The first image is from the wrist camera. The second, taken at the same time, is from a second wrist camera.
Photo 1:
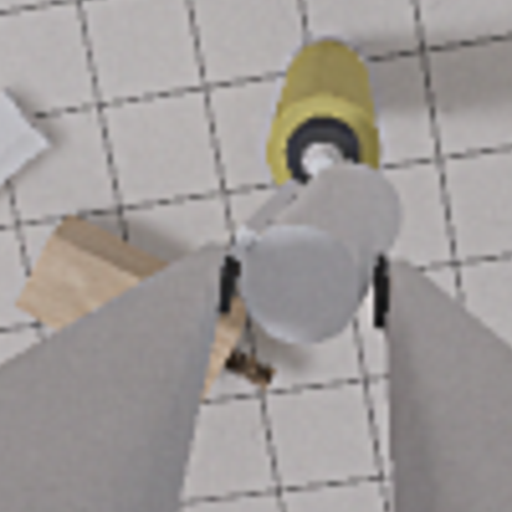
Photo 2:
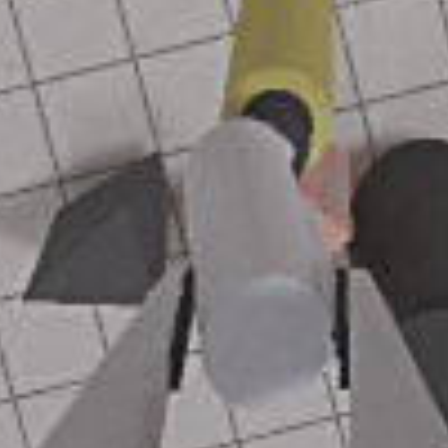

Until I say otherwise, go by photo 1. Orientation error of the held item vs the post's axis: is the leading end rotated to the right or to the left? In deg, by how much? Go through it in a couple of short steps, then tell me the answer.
Leading end at (350, 212)
30 mm back along its center line: (309, 272)
If it were straight, that would be at (353, 267)
The difference has a component of 44.2 px to the left
At about 7.82 px/mm, that's 44.2 / 7.82 = 5.7 mm
Its rear end leans asin(5.7 / 30) = 11° that way, so its leading end points to the right
So: 11 degrees right
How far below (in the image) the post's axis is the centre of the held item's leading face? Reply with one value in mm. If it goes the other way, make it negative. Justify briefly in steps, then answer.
Leading end at (350, 212), post at (322, 168)
Gap along the axis ≈ 6.8 mm
Pushed straight on, it lands at (350, 202)
Its miss has a component of 33.6 px toward the bottom of the picture
Scale that way ≈ 6.3 px/mm
Offset = 33.6 / 6.3 = 5.3 mm
So: 5.3
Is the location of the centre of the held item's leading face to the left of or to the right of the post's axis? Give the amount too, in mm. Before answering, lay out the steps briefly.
Leading end at (350, 212), post at (322, 168)
Gap along the axis ≈ 6.8 mm
Pushed straight on, it lands at (350, 202)
Its miss has a component of 28.6 px to the right
Scale that way ≈ 6.48 px/mm
Offset = 28.6 / 6.48 = 4.4 mm
So: 4.4 mm right
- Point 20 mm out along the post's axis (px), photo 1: (320, 196)
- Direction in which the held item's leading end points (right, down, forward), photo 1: [0.28, -0.21, 0.93]
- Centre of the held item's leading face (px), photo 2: (236, 170)
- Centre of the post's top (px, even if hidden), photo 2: (271, 173)
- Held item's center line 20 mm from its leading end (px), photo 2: (252, 257)
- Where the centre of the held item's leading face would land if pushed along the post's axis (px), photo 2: (240, 142)
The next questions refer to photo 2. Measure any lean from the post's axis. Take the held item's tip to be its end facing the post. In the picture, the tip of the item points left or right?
left
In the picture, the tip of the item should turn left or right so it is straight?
right
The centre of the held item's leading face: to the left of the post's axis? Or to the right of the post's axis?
Left
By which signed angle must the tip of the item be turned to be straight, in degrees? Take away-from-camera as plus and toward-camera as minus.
-4°
